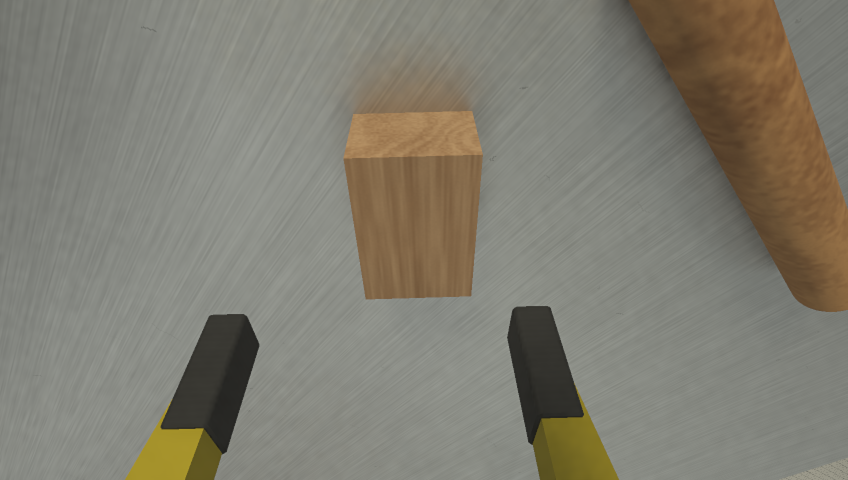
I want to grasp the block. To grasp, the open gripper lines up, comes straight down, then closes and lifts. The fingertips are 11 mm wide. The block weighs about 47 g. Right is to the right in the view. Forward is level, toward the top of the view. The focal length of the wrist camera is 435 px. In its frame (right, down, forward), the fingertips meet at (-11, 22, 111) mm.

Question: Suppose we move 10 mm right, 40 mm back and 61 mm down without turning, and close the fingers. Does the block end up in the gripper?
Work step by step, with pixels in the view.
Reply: Open fingertips: (341, 269) and (495, 265)
Their height above the table: 13 mm
Way in: clear.
The fingers overlap it by 17 mm from their tips.
Width at the pads: 40 mm
Once gripped, the pads press on it head-on.
Weight: about 47 g
Center of mass: (415, 210), 30 mm horizontally from the middle of where it's gripped
The pads can hold that.
Answer: Yes

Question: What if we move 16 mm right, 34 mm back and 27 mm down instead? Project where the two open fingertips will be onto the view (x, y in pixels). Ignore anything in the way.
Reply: (345, 327) and (529, 322)

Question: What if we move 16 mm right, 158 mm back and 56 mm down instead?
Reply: (375, 417) and (485, 414)

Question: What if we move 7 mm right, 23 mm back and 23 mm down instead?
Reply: (313, 315) and (509, 309)

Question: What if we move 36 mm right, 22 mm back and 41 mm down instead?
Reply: (400, 273) and (579, 269)

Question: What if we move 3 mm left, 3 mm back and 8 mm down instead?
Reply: (255, 313) and (492, 306)

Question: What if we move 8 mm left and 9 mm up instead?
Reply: (209, 361) and (480, 353)

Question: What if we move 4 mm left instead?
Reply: (238, 330) and (493, 323)
